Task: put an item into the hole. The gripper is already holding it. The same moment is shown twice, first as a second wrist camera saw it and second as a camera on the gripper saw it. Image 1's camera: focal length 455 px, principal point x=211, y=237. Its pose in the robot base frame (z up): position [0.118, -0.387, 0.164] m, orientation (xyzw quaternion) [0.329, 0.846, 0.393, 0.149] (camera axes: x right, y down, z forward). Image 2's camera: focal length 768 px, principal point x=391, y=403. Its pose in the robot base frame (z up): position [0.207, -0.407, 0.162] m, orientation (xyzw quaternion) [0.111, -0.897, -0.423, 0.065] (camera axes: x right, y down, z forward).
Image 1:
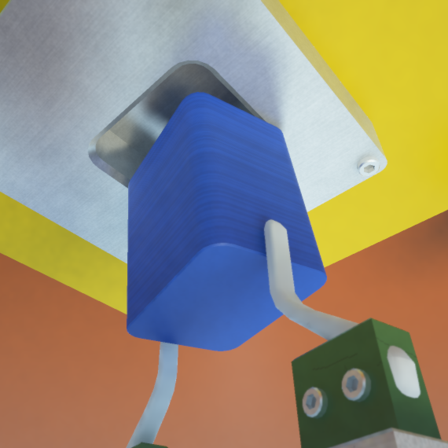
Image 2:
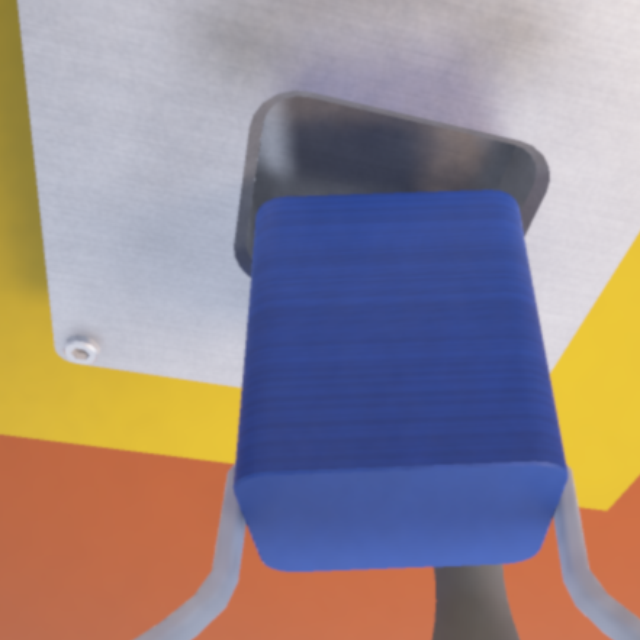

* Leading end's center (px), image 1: x=203, y=162
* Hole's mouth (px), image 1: x=180, y=147
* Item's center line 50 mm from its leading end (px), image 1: x=221, y=302
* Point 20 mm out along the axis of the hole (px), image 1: x=177, y=192
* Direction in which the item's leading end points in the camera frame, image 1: [-0.10, -0.79, 0.61]
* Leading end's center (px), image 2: x=388, y=265
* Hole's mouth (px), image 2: x=385, y=220
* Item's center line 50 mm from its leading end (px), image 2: x=400, y=515
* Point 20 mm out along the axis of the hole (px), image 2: x=388, y=297
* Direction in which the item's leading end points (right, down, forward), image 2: [-0.04, -0.84, 0.55]
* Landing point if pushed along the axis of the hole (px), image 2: x=388, y=256
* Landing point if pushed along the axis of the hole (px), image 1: x=203, y=157
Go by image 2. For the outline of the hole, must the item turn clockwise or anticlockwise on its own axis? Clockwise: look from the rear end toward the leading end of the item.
Clockwise
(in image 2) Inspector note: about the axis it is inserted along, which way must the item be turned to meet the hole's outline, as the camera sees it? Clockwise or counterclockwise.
clockwise
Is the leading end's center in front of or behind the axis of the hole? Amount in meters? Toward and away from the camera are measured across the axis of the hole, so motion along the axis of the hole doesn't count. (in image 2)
Behind, 0.0082 m
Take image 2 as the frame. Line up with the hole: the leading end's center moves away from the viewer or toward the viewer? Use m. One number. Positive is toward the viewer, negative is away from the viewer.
+0.0082
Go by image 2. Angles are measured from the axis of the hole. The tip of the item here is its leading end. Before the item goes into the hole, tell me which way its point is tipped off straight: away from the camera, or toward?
Toward
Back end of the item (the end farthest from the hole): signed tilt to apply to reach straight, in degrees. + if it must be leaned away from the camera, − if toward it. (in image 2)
-6°
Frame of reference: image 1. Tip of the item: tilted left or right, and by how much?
Left by 6°
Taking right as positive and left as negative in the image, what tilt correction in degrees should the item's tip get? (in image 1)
6°
